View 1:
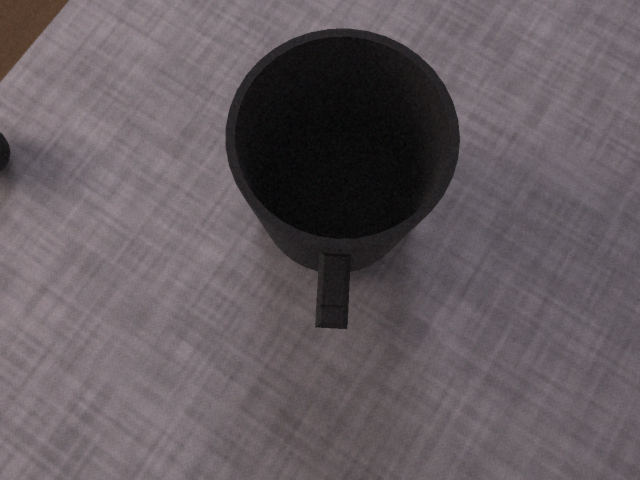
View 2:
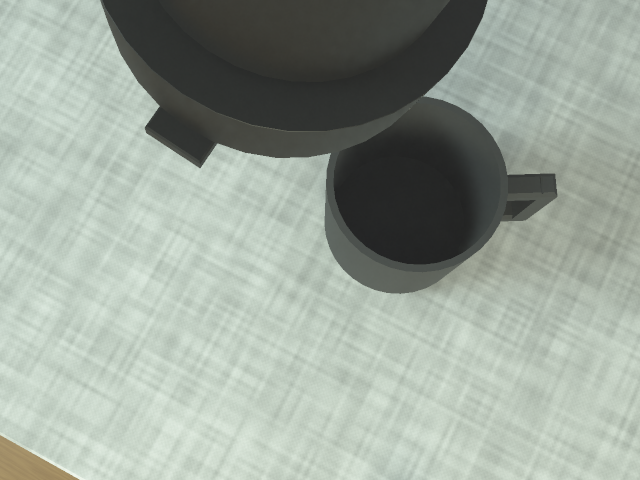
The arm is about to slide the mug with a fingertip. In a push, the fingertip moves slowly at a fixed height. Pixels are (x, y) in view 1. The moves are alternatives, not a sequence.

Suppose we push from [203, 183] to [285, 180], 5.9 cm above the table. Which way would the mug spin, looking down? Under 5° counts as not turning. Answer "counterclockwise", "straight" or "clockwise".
straight

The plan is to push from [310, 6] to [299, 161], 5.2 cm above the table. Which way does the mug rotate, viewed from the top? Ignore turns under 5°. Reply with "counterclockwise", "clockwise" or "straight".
counterclockwise

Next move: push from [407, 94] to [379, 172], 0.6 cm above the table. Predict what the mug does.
It slides, and turns clockwise by about 10° (seen from above).

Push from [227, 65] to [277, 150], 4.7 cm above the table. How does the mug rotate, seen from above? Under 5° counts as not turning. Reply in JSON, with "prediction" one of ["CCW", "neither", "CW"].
{"prediction": "CCW"}
